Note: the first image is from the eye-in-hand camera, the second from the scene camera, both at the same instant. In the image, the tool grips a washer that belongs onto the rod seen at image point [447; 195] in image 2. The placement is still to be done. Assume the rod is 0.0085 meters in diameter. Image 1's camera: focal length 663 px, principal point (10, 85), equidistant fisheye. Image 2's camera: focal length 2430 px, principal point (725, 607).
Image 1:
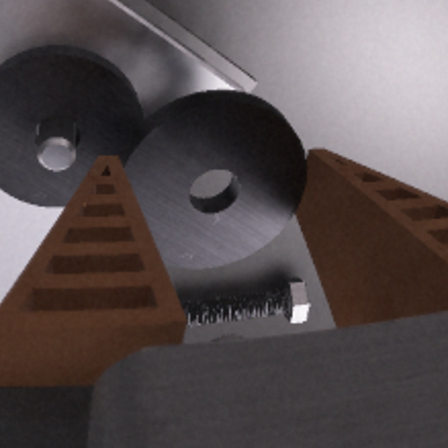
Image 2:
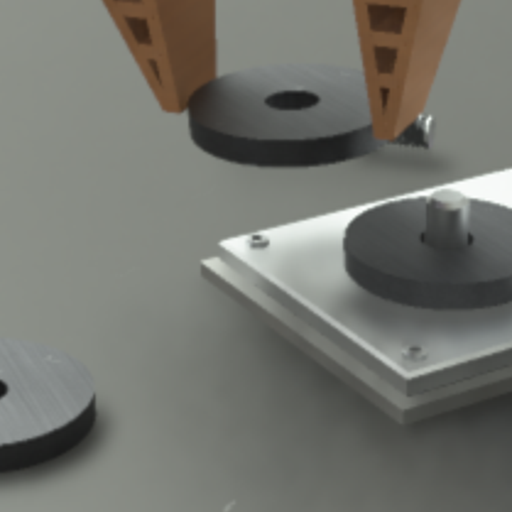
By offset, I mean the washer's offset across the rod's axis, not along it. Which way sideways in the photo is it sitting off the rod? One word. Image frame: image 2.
left

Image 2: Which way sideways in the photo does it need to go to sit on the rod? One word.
right

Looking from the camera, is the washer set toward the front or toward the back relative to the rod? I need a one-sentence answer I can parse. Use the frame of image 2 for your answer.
It is set toward the back.

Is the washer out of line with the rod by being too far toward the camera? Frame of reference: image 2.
No

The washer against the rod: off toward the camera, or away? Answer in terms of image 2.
away

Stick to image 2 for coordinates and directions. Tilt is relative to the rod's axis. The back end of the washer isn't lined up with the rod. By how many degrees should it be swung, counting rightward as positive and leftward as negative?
+3°
